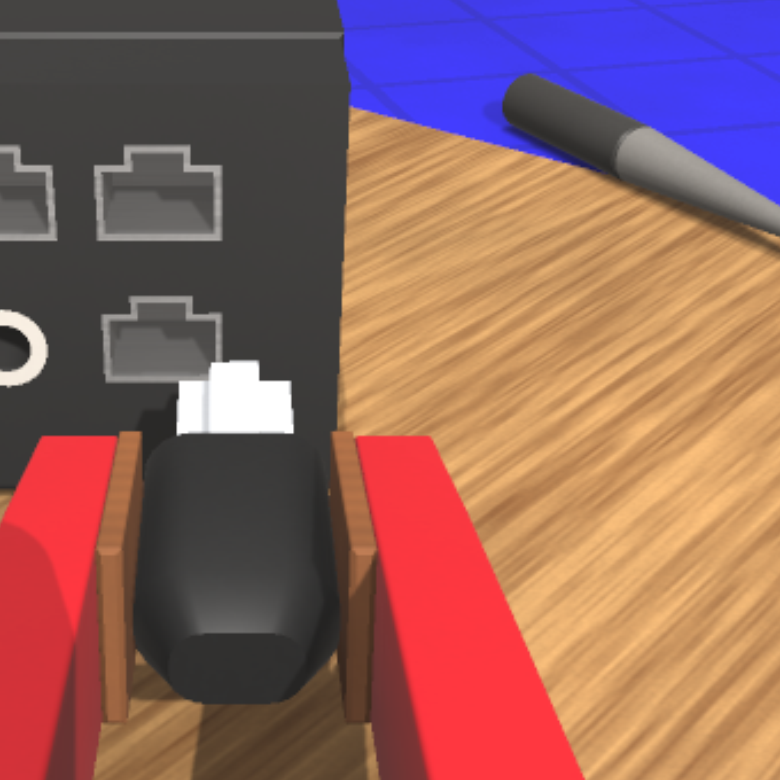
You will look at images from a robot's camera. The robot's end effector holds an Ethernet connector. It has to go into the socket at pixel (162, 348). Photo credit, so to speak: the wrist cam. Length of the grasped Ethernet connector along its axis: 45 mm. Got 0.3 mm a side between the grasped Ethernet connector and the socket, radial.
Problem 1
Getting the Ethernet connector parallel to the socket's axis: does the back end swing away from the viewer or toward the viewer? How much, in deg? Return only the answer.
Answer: 0°
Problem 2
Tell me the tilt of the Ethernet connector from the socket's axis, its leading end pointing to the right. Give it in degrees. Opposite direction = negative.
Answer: 0
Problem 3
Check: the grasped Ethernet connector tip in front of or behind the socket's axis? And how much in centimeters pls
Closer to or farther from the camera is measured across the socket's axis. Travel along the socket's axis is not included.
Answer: In front, 0.18 cm
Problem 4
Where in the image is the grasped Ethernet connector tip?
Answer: (234, 407)
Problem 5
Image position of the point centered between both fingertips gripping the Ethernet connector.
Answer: (236, 507)
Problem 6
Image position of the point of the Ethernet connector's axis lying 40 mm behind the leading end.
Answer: (237, 635)
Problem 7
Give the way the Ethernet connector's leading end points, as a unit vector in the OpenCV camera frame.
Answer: [-0.01, -0.54, 0.84]
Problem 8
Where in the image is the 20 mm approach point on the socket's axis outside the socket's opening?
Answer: (156, 433)
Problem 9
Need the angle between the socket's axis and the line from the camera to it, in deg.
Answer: 27°
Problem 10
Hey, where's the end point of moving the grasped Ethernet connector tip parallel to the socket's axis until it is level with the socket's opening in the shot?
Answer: (233, 336)
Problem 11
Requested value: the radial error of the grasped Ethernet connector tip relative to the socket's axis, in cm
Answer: 0.84 cm
